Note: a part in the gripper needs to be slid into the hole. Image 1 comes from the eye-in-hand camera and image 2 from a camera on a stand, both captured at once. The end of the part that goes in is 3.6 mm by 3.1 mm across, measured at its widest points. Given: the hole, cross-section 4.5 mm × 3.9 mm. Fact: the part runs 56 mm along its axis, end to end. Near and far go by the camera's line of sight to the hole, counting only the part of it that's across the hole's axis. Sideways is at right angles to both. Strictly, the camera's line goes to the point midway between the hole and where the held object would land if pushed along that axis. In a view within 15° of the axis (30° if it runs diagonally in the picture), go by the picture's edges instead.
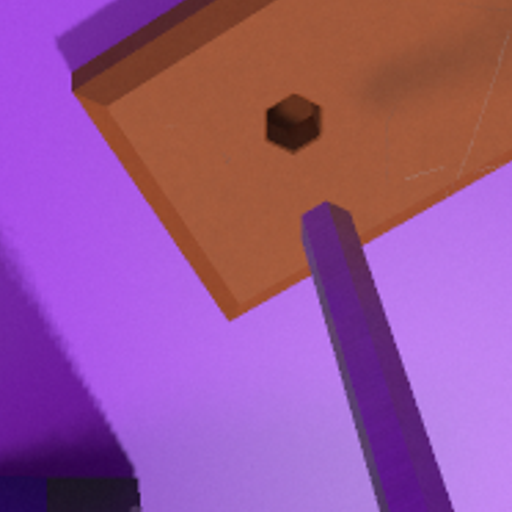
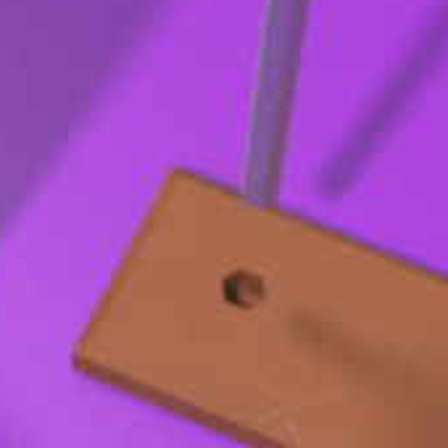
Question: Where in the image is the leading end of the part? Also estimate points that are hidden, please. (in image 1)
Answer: [325, 224]
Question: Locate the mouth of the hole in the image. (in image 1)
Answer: [293, 123]
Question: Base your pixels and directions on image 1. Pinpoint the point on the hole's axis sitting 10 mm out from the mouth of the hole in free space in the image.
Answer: [311, 178]
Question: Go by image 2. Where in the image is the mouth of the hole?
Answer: [244, 288]
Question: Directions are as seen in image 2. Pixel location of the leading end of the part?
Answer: [258, 194]
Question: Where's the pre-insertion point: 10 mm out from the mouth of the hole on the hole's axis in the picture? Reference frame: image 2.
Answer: [251, 238]
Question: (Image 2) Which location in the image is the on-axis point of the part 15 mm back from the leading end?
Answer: [272, 102]
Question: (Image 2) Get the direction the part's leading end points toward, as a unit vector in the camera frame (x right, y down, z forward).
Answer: [-0.03, 0.50, 0.87]
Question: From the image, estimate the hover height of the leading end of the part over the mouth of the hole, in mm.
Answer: 17.8
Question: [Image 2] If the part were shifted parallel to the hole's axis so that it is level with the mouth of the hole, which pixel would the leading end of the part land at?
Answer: [245, 287]
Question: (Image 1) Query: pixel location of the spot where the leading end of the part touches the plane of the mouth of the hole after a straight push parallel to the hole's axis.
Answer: [292, 121]
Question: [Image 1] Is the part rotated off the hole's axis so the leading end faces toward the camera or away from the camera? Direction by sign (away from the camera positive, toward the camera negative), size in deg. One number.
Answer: 0
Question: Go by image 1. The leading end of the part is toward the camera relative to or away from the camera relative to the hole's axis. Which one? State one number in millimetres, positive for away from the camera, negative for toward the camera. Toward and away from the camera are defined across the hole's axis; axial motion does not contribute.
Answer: -0.2
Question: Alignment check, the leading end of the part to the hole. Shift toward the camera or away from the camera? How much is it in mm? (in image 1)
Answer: 0.2 mm away
